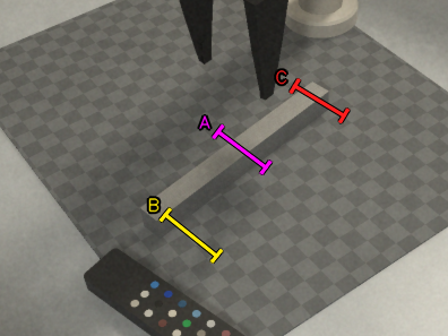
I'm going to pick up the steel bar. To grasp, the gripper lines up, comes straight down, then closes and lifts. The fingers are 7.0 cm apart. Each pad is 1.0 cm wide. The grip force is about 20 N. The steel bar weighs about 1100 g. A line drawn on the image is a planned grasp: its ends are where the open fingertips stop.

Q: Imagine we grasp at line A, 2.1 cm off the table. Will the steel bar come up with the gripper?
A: Yes.
